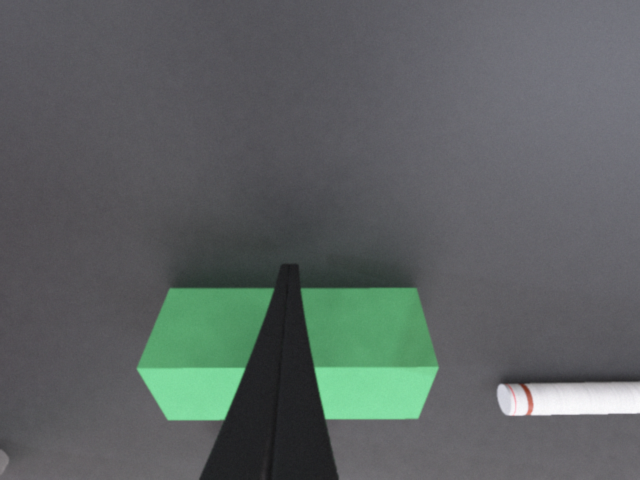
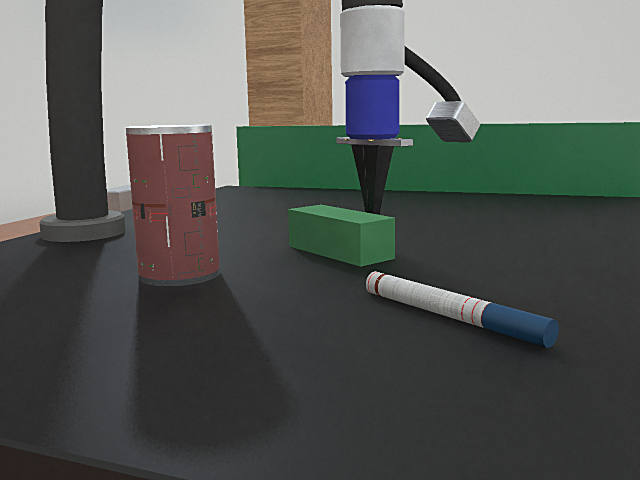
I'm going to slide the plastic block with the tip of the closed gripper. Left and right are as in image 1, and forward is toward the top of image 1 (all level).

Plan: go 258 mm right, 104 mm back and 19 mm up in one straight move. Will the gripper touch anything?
Yes
